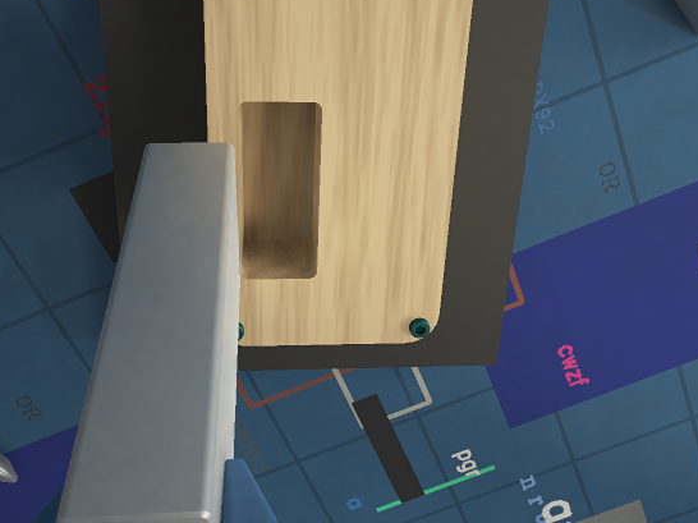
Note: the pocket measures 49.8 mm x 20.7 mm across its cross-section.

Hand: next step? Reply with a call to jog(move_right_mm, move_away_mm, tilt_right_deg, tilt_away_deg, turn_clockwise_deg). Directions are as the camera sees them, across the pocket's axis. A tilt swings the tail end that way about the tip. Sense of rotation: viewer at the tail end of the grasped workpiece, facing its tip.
jog(19.7, -4.9, -3, -19, 0)
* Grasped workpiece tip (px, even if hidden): (197, 219)
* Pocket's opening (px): (279, 194)
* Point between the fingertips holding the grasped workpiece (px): (166, 484)
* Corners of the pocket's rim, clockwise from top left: (237, 101), (322, 102), (316, 278), (240, 279)
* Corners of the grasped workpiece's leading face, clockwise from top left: (147, 143), (231, 143), (238, 282), (168, 283)
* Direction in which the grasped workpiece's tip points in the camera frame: [-0.07, -0.62, 0.79]
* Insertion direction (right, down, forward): [-0.07, -0.33, 0.94]
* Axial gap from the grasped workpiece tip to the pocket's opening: 8.9 mm
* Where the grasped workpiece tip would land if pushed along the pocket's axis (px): (201, 204)
